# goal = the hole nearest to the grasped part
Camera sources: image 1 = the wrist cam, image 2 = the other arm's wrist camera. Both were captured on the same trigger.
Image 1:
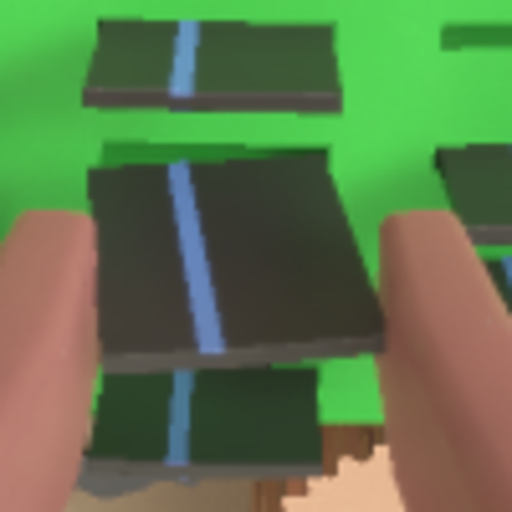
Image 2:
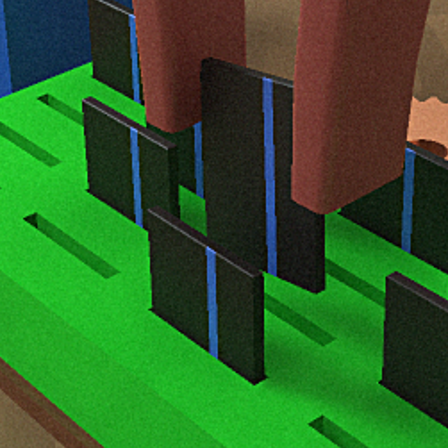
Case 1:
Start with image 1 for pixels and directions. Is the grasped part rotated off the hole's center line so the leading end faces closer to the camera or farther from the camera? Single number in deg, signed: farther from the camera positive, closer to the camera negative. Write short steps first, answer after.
Leading end at (206, 168)
30 mm back along its center line: (244, 344)
If it were straight, that would be at (196, 315)
The difference has a component of 29.0 px farther from the camera
At about 10.01 px/mm, that's 29.0 / 10.01 = 2.9 mm
Its rear end leans asin(2.9 / 30) = 6° that way, so its leading end points closer to the camera
Answer: -6
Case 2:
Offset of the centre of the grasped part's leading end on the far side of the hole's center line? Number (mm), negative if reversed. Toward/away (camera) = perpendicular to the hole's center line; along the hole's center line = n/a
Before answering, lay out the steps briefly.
Image 1: leading end at (206, 168), hole at (214, 156)
Image 2: leading end at (263, 268), hole at (273, 305)
Let g be the gap along the axis, d the offset away from image 1's camera, and s the offset to the right in image 1
s ≈ -0.8 mm
In image 1 it looks 1.3 mm out along the axis: 0.41 g + 0.91 d + 0.01 s = 1.3
In image 2 it looks 5.8 mm out along the axis: 0.8 g + 0.39 d + 0.45 s = 5.8
Solving: g = 9.0 mm, d = -2.6 mm
Answer: -2.6
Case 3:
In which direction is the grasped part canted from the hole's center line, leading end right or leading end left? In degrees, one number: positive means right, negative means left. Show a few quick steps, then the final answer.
Leading end at (206, 168)
30 mm back along its center line: (244, 344)
If it were straight, that would be at (196, 315)
The difference has a component of 50.0 px right
At about 12.15 px/mm, that's 50.0 / 12.15 = 4.1 mm
Its rear end leans asin(4.1 / 30) = 8° that way, so its leading end points left
Answer: -8
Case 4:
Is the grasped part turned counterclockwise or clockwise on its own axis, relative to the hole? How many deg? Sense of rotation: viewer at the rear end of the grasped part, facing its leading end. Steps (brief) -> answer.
Across its leading end, its midline runs from (86, 174) to (323, 161)
Matched to the hole, that would run from (86, 171) to (323, 163)
So it's rolled about 1° counterclockwise
Answer: Counterclockwise, 1°
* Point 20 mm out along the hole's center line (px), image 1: (209, 240)
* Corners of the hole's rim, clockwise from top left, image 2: (214, 275), (228, 268), (337, 338), (322, 346)
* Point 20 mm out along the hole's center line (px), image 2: (272, 200)
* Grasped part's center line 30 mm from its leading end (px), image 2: (258, 86)
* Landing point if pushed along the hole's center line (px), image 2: (264, 314)
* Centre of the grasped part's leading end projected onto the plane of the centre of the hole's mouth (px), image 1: (208, 134)
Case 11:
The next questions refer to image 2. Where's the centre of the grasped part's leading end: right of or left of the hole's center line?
Left
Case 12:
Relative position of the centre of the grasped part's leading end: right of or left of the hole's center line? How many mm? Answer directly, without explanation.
Left, 1.4 mm
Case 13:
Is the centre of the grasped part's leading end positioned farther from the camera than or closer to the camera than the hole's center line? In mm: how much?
Closer, 2.3 mm
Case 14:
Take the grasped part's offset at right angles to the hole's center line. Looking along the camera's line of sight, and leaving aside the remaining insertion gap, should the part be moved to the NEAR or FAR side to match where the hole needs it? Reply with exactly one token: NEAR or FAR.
FAR
